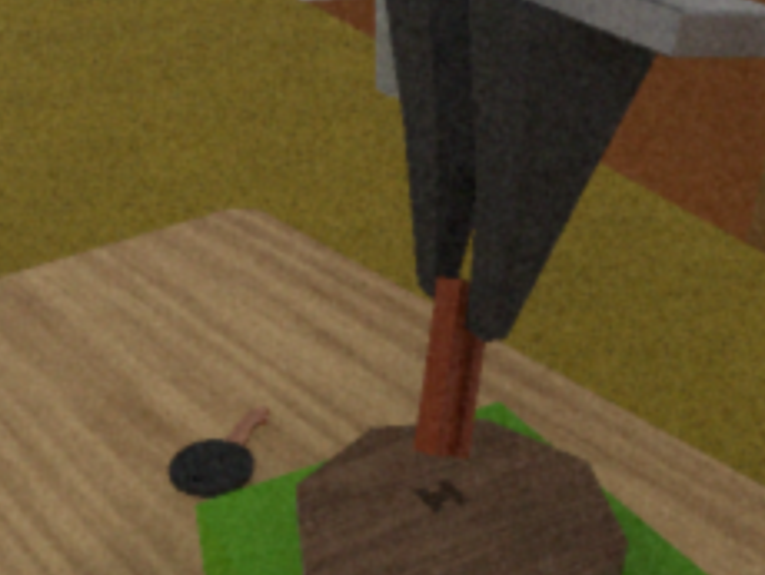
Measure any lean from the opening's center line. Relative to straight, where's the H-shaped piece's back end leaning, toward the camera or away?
It's leaning away from the camera.
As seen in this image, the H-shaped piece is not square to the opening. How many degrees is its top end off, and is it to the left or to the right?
5 degrees, to the right
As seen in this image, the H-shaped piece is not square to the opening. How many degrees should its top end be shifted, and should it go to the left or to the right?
5 degrees, to the left
